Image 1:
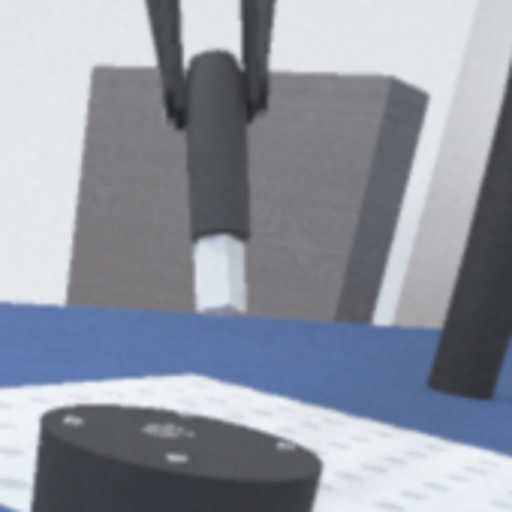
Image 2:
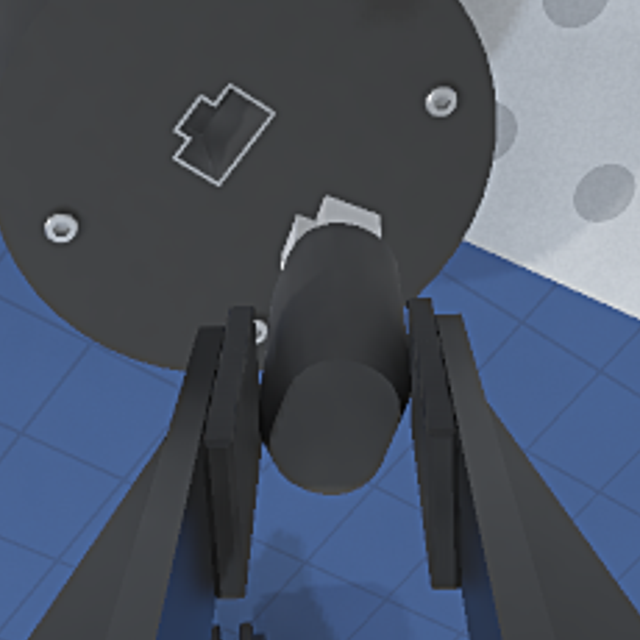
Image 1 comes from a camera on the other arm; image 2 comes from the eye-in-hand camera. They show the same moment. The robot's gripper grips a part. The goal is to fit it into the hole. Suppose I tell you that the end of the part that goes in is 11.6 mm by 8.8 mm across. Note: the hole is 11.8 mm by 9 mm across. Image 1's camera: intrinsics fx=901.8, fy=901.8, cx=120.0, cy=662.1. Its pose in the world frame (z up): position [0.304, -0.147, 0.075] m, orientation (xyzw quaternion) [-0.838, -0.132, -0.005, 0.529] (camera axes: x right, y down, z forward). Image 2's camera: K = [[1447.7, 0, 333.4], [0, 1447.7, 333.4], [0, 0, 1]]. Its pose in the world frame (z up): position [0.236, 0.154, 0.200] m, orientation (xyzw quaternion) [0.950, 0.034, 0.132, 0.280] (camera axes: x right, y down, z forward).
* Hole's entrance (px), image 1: (168, 431)
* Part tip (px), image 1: (223, 310)
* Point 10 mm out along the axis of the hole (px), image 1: (175, 390)
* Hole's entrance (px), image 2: (224, 135)
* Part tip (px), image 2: (334, 249)
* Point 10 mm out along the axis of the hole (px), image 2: (237, 169)
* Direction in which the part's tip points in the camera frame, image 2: [0.00, -0.34, 0.94]
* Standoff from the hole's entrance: 29 mm
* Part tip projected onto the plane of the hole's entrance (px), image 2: (283, 140)
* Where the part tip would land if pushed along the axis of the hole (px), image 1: (199, 438)
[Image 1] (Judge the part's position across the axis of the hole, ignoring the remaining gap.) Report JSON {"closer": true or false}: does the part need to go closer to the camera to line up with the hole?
{"closer": false}
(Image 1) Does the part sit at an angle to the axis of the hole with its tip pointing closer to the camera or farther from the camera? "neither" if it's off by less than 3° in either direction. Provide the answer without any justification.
Closer
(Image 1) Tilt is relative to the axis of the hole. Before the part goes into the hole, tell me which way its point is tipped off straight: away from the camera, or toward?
Toward
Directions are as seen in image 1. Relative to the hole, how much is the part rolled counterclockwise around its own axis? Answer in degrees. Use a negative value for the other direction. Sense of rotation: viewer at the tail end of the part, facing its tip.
17
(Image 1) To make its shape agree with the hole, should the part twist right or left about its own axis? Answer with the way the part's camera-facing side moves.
Left
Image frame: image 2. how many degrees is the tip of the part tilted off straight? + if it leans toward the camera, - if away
-17°
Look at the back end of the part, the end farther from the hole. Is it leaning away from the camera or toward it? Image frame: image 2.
Toward it
